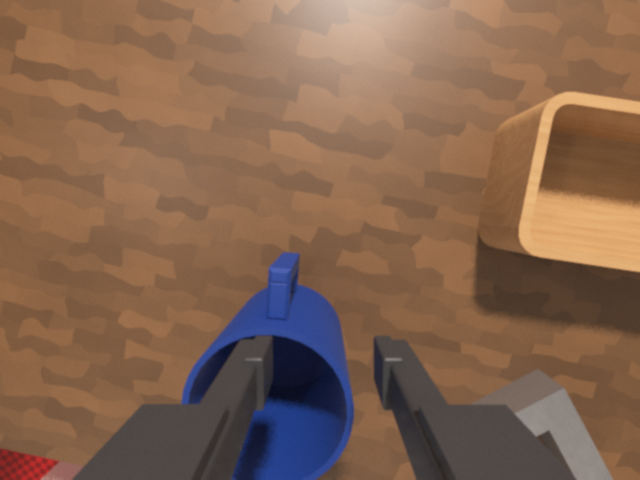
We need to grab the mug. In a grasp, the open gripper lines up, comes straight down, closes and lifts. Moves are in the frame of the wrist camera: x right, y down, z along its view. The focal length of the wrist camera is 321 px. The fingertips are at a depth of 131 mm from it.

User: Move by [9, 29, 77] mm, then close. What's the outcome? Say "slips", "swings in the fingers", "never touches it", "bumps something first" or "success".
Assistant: success

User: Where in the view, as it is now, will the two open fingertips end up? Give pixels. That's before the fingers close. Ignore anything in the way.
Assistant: [303, 358] and [367, 358]

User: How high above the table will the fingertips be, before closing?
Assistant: 53 mm
